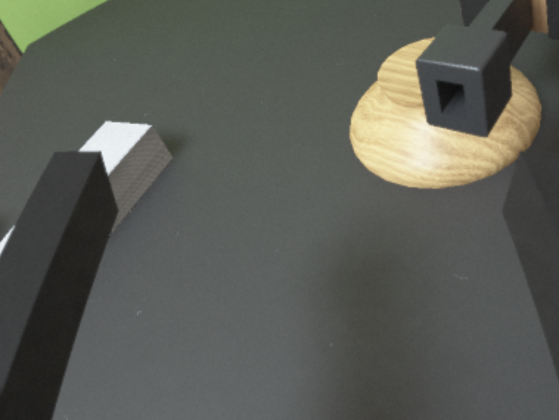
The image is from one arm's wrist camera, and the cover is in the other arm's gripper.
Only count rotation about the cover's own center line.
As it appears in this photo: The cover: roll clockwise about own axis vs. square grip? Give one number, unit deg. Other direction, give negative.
2
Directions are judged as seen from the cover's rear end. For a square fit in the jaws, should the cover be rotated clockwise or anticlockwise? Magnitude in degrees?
clockwise, 2°
